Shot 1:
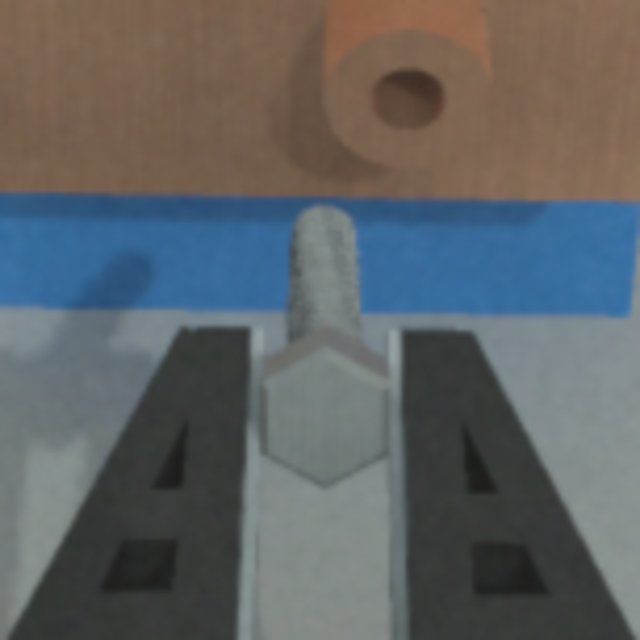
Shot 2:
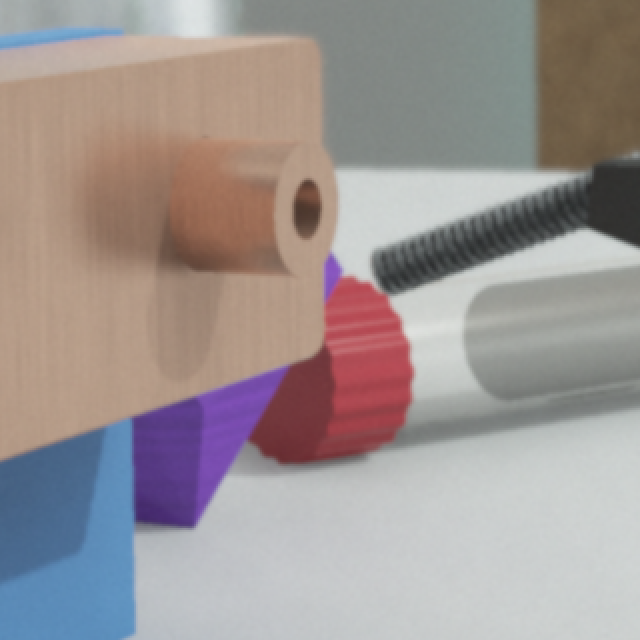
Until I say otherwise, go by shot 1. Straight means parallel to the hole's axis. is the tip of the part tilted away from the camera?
yes
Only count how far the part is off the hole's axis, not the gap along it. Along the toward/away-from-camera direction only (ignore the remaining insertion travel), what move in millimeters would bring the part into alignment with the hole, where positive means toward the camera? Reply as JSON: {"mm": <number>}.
{"mm": 4}
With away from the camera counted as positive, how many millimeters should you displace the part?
-4 mm
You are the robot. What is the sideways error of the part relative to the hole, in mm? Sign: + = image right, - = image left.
-7 mm
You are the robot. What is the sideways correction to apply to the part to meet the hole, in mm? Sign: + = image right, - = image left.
+7 mm
